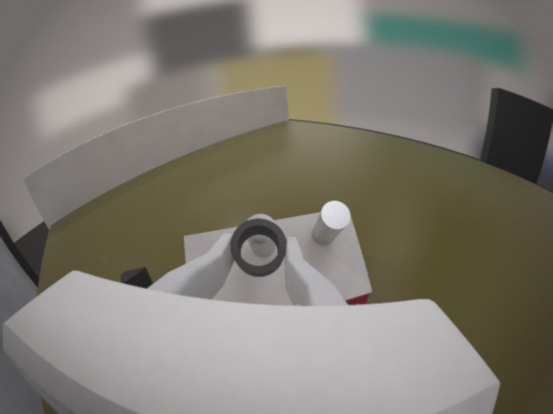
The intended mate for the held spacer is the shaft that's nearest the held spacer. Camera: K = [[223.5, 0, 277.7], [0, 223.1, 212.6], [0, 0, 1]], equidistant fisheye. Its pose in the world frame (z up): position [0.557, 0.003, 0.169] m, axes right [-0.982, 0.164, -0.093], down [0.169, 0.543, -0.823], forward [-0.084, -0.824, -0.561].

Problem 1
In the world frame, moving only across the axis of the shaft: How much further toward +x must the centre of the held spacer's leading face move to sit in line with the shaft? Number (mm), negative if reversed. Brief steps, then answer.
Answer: Move to the right ≈ 4.1 mm, along [-1.00, -0.05, 0.03]
Move further from the camera ≈ 17.8 mm, along [0.06, -0.83, 0.55]
x: 4.1 × -1.0 + 17.8 × 0.06 = -3.0 mm
Answer: -3.0
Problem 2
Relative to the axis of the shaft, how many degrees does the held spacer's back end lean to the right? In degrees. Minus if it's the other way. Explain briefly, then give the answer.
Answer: Leading end at (259, 252)
10 mm back along its center line: (258, 248)
If it were straight, that would be at (258, 248)
The difference has a component of 0.8 px to the right
At about 1.72 px/mm, that's 0.8 / 1.72 = 0.5 mm
Its back end leans asin(0.5 / 10) = 3° that way, so its leading end points to the left
Answer: 3
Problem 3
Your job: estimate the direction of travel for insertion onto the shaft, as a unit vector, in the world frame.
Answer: [0.00, -0.55, -0.83]
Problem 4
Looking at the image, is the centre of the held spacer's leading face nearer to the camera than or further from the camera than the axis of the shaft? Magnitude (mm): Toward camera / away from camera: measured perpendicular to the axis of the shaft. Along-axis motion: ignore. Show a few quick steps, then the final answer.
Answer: Leading end at (259, 252), shaft at (260, 228)
Gap along the axis ≈ 7.3 mm
Pushed straight on, it lands at (259, 254)
Its miss has a component of 25.6 px nearer to the camera
Scale that way ≈ 1.44 px/mm
Offset = 25.6 / 1.44 = 17.8 mm
Answer: Nearer, 17.8 mm
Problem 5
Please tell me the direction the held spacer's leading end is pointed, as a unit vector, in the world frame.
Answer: [0.05, -0.56, -0.83]
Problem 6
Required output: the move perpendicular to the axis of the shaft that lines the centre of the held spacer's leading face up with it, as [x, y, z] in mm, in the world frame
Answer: [-3.1, -15.0, 9.9]
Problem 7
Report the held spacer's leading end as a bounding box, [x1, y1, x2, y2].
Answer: [234, 228, 283, 277]
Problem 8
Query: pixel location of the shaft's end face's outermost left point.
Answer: (244, 232)
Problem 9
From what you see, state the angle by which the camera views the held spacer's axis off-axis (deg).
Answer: 12°
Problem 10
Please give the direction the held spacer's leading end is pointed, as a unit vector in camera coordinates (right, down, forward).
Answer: [-0.06, 0.38, 0.92]
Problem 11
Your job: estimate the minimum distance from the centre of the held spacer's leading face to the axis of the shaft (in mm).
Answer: 18.2 mm
